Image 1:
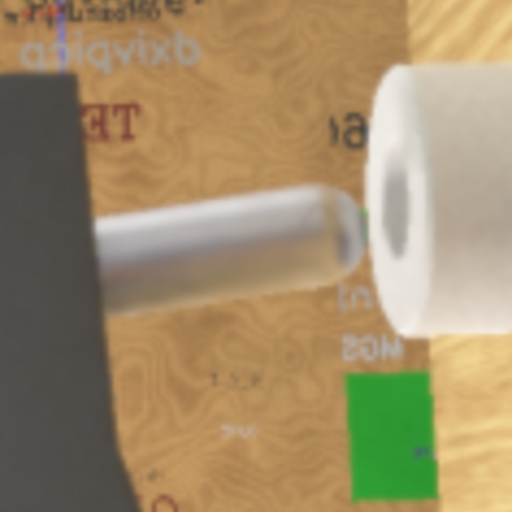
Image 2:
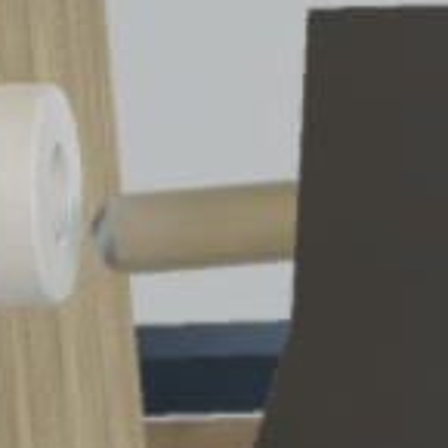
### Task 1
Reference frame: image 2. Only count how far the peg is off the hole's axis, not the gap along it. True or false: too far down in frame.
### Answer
True
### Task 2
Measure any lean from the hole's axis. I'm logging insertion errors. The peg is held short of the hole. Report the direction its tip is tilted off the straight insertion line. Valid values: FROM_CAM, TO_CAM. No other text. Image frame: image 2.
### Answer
FROM_CAM
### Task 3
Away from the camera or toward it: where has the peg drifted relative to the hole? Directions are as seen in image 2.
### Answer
Toward it
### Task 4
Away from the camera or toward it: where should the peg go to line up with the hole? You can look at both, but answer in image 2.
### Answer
Away from it
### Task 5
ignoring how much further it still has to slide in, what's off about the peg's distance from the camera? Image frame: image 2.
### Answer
it's too close
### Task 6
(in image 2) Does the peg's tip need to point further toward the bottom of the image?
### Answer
No
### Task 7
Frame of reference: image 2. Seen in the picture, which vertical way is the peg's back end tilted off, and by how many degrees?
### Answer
Up, 3°
